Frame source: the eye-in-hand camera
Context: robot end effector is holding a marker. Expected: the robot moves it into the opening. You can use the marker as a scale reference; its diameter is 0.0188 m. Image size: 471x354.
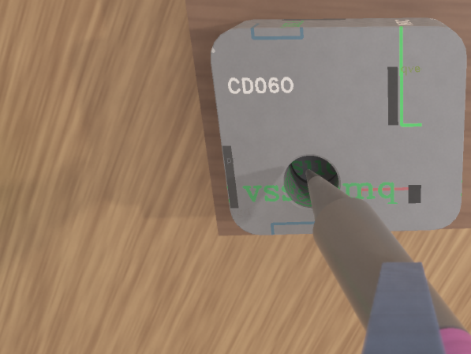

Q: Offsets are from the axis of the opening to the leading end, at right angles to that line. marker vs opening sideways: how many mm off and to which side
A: 1.7 mm, left

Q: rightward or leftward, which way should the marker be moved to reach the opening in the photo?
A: rightward

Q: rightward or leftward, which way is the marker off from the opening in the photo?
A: leftward

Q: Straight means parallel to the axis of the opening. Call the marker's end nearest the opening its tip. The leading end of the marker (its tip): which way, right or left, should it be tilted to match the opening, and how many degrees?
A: Right, 20°

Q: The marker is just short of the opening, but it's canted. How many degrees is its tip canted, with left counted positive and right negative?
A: +20°

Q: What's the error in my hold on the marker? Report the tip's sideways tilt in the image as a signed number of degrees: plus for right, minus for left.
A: -20°

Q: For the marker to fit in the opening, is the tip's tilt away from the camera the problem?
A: No

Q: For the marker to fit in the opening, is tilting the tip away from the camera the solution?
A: Yes

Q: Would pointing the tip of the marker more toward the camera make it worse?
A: Yes

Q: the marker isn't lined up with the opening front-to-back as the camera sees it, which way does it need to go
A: back, away from the camera

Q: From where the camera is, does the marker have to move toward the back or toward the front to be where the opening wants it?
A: back
